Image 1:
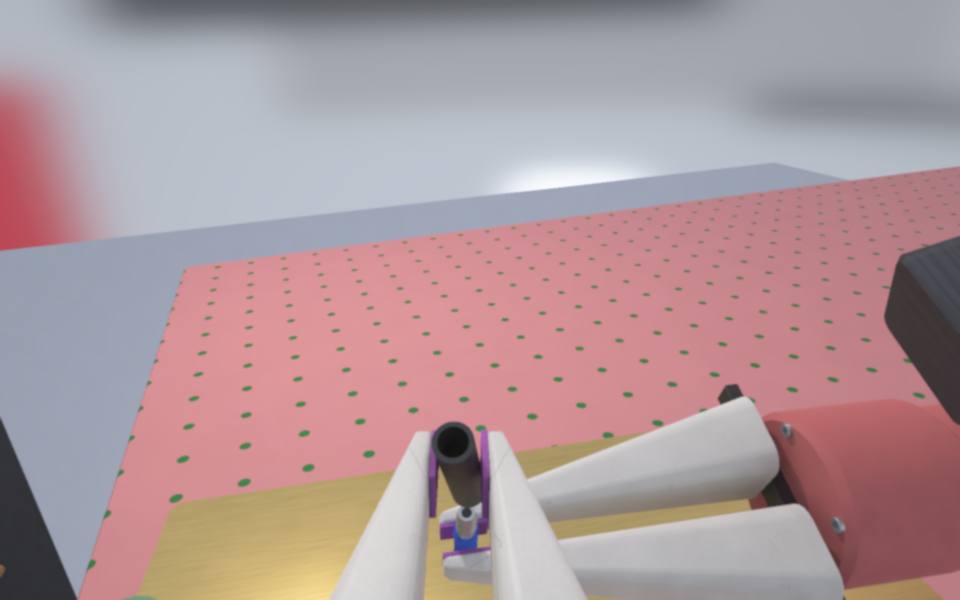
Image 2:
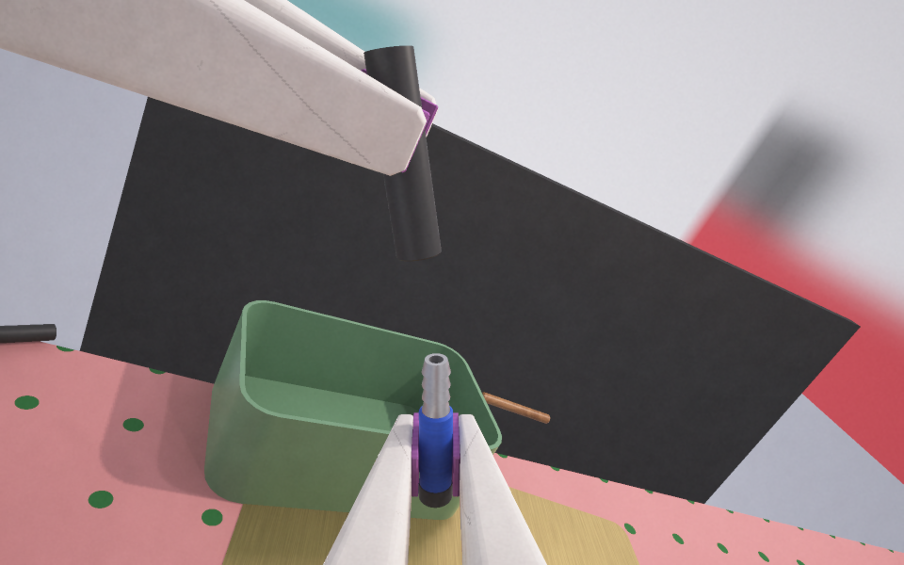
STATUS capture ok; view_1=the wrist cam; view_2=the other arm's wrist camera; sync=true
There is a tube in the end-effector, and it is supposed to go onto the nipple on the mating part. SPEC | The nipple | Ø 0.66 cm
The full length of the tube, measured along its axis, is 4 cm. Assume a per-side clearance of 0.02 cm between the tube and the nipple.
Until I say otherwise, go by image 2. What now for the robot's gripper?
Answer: Swing the tube's rear end 8 degrees right and 7 degrees towards the camera, pivoting on its leading end. Shift the tube 4 mm right. Then slide it straight on.
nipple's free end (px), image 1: (466, 512)
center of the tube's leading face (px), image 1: (468, 490)
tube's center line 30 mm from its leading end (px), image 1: (457, 456)
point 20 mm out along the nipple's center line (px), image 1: (467, 485)
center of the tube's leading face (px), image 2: (419, 255)
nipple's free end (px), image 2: (436, 359)
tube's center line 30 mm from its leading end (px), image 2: (396, 104)
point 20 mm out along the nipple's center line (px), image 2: (436, 277)
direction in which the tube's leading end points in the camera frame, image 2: [0.13, 0.95, 0.29]
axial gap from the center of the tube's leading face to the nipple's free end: 25 mm
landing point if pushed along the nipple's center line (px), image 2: (419, 358)
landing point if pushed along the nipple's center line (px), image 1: (467, 524)
